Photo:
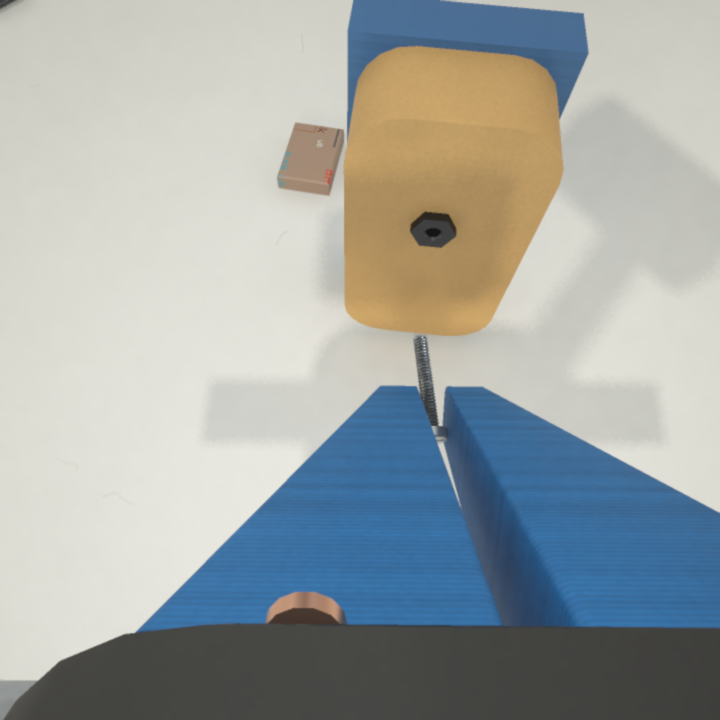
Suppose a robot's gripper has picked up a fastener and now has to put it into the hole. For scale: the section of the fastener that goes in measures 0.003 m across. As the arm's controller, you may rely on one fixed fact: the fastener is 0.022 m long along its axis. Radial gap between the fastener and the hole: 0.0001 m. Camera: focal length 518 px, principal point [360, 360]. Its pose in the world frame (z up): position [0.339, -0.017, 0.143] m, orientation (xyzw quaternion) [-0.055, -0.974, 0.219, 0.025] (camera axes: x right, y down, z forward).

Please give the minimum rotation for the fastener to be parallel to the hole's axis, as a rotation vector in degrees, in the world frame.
[0, 0, -10]
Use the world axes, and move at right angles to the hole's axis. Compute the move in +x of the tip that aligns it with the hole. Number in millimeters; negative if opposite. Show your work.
Move right ≈ 1.4 mm, along [-0.97, 0.22, 0.10]
Move away from the camera ≈ -1.4 mm, along [-0.10, 0.02, -0.99]
x: 1.4 × -0.97 + -1.4 × -0.1 = -1.2 mm
Final answer: -1.2
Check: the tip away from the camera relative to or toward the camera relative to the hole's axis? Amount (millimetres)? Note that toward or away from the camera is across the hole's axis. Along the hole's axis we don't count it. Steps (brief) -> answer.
Tip at [419, 337], hole at [433, 234]
Gap along the axis ≈ 25.5 mm
Pushed straight in, it lands at [426, 238]
Its miss has a component of 4.2 px away from the camera
Scale that way ≈ 2.93 px/mm
Offset = 4.2 / 2.93 = 1.4 mm
Final answer: 1.4 mm away
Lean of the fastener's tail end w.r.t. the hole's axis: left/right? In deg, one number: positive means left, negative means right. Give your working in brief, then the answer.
Tip at [419, 337]
10 mm back along its center line: [425, 383]
If it were straight, that would be at [417, 382]
The difference has a component of 8.9 px right
At about 5.15 px/mm, that's 8.9 / 5.15 = 1.7 mm
Its tail end leans asin(1.7 / 10) = 10° that way, so its tip points left
Final answer: -10
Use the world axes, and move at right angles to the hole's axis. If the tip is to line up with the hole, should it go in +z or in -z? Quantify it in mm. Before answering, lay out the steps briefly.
Move right ≈ 1.4 mm, along [-0.97, 0.22, 0.10]
Move away from the camera ≈ -1.4 mm, along [-0.10, 0.02, -0.99]
z: 1.4 × 0.1 + -1.4 × -0.99 = 1.5 mm
Final answer: 1.5 mm +z
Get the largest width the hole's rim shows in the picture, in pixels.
15
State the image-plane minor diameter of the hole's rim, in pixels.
10
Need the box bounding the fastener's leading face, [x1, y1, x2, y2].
[412, 334, 427, 341]
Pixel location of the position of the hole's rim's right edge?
[440, 234]
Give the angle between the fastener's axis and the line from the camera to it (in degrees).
63
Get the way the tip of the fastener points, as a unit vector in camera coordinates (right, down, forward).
[-0.07, -0.90, 0.42]
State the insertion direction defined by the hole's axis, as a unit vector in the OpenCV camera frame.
[0.11, -0.90, 0.43]
